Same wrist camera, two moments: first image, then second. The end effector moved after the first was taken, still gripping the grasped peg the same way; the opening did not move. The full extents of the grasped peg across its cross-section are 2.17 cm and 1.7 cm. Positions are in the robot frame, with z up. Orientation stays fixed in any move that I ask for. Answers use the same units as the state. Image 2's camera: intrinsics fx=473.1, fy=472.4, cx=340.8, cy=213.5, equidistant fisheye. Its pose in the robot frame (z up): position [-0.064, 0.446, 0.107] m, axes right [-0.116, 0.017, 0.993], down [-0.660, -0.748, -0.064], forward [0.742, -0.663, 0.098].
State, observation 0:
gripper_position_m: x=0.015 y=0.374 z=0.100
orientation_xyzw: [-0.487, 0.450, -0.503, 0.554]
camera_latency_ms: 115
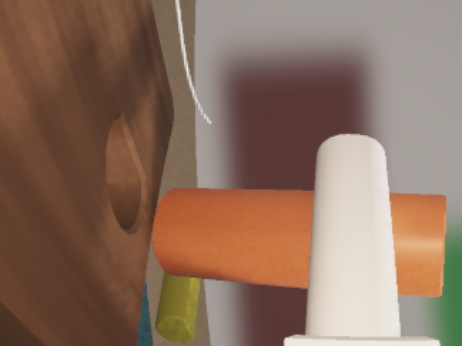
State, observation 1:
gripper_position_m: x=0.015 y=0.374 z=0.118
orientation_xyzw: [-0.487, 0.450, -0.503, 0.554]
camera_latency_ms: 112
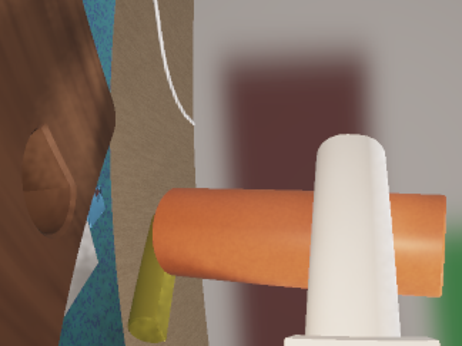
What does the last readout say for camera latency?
112 ms

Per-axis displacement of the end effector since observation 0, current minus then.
x=0.000 y=0.000 z=0.018

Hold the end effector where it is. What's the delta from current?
x=0.000 y=0.000 z=0.000
